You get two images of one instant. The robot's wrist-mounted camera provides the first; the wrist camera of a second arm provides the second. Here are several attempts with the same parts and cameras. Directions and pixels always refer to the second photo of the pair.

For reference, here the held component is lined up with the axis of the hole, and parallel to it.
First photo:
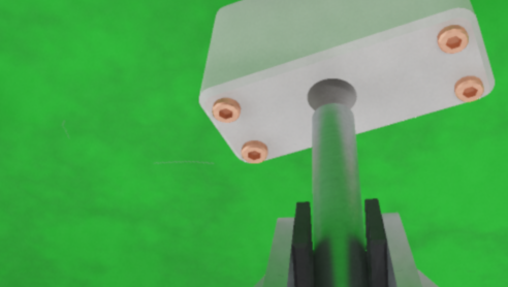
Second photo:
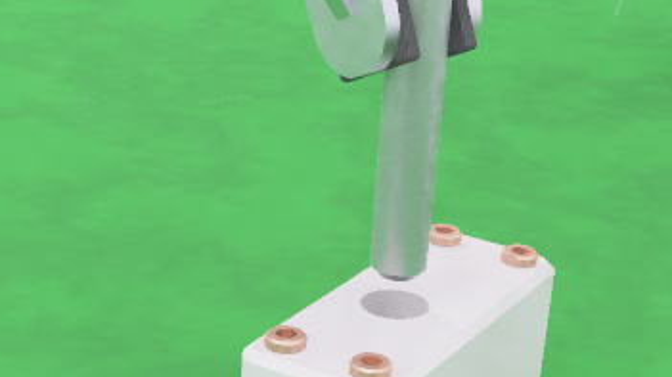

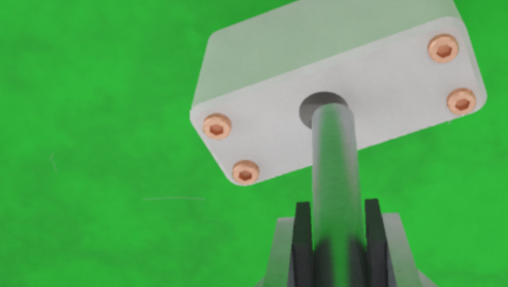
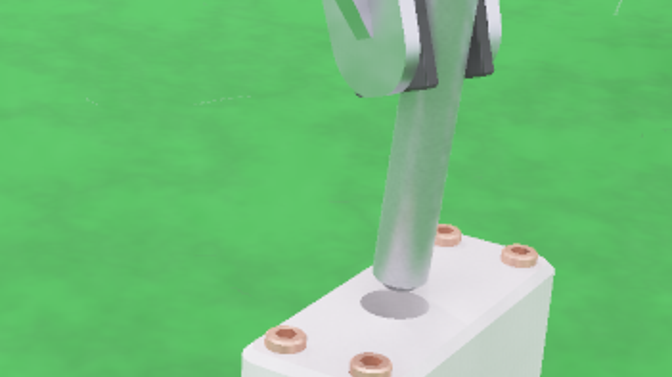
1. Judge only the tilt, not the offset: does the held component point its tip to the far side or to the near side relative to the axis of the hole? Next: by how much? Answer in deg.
5° to the far side
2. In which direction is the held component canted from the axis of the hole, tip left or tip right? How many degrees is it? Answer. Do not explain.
4° left
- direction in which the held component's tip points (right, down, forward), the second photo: [-0.12, 0.84, 0.53]

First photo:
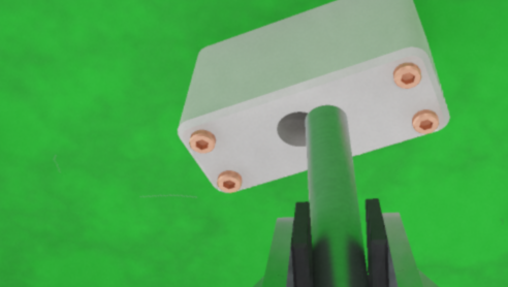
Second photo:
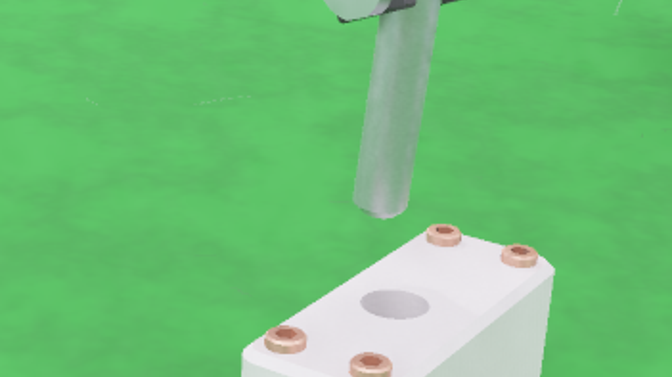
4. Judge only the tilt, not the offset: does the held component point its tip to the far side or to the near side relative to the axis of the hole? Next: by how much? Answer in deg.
1° to the far side
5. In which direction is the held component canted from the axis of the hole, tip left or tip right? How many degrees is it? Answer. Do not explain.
4° left
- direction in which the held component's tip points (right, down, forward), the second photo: [-0.13, 0.88, 0.47]

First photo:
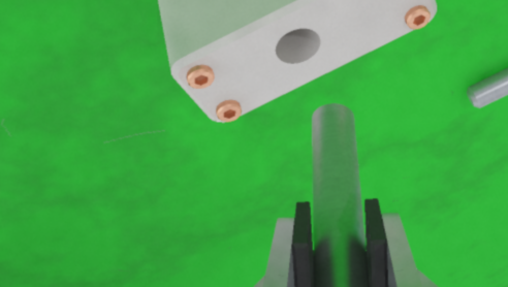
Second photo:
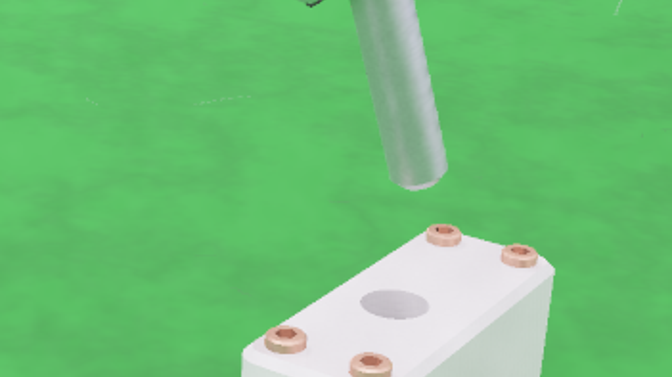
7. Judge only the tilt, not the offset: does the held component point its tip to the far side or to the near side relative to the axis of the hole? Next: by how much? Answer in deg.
7° to the far side
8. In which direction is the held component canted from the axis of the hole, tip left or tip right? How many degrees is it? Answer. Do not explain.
16° right
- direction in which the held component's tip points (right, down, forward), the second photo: [0.22, 0.83, 0.51]
